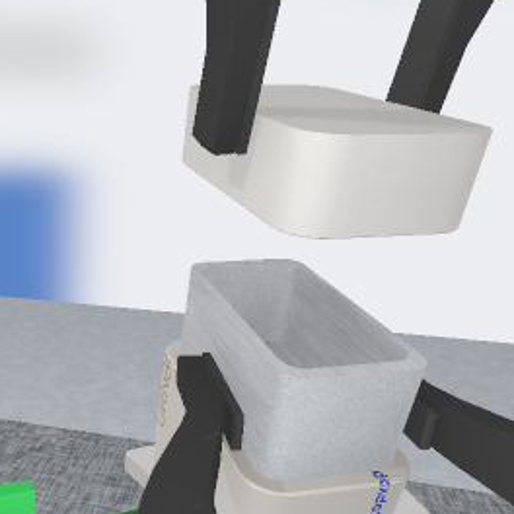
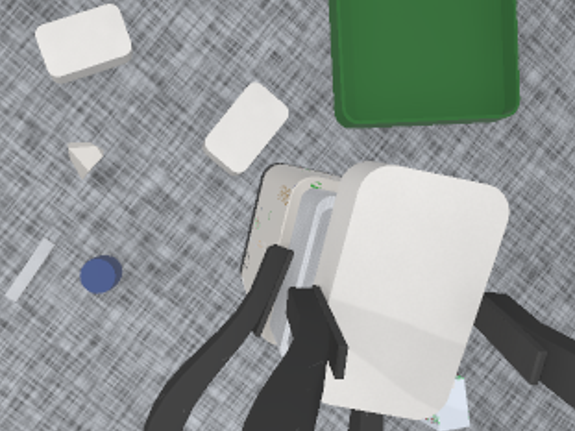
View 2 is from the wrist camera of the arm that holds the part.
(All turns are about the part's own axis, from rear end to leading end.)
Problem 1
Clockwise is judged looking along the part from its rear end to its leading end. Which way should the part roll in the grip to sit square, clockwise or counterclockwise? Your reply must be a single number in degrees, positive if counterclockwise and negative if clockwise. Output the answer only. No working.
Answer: 10

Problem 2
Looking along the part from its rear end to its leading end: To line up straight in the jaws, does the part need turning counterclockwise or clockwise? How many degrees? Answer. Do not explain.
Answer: Counterclockwise, 10°

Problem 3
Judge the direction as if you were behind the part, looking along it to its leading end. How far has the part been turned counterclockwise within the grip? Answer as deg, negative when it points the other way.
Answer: -10
